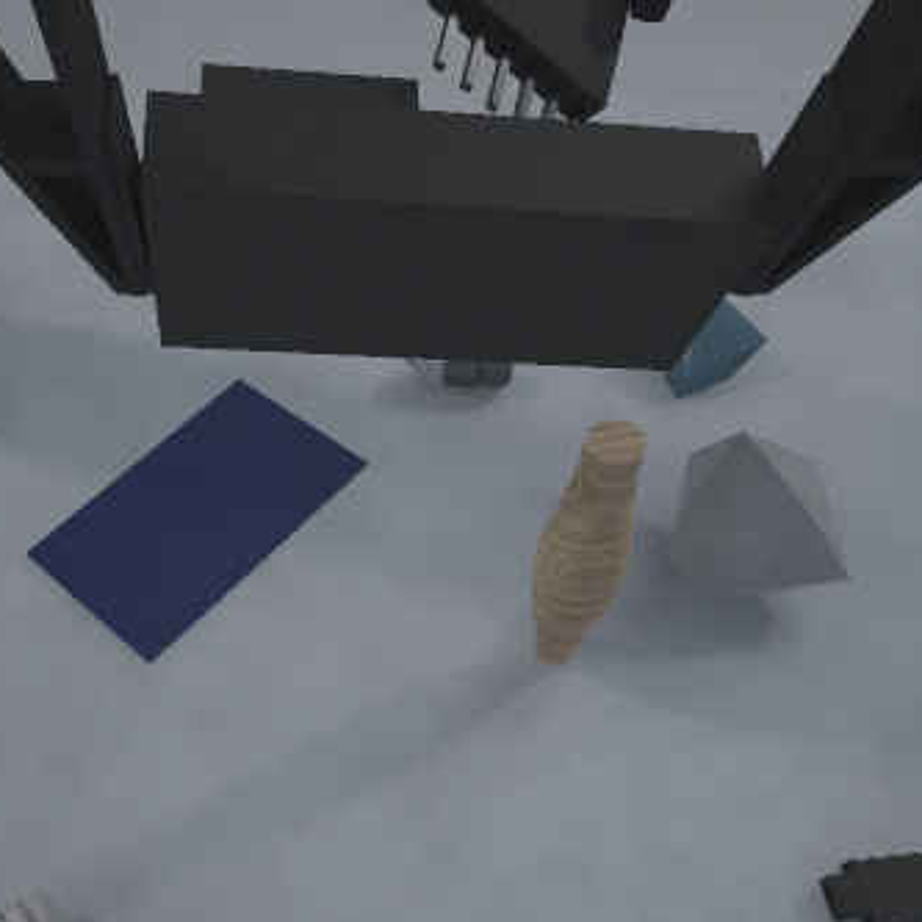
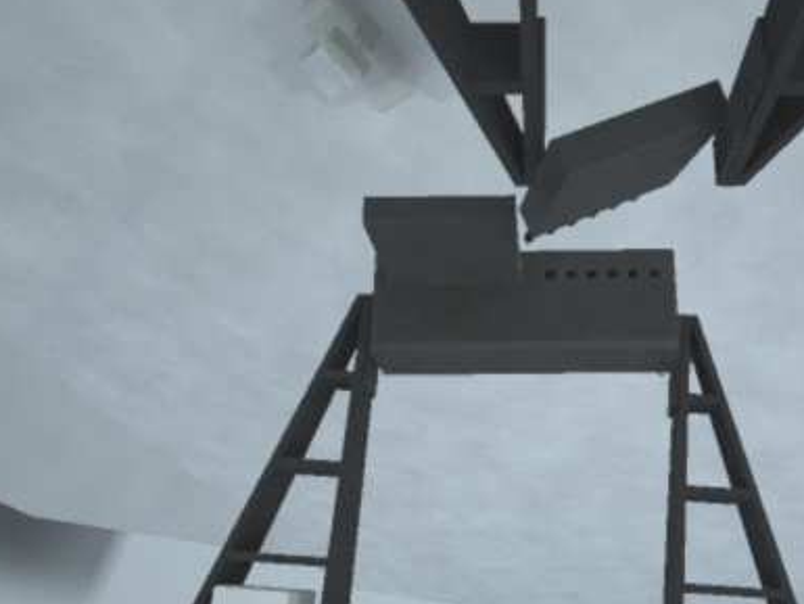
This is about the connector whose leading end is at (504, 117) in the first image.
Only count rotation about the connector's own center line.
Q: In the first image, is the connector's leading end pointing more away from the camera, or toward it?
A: toward
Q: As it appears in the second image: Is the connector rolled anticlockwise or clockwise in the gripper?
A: anticlockwise
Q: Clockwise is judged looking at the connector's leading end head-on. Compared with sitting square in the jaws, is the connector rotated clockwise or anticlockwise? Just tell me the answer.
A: clockwise
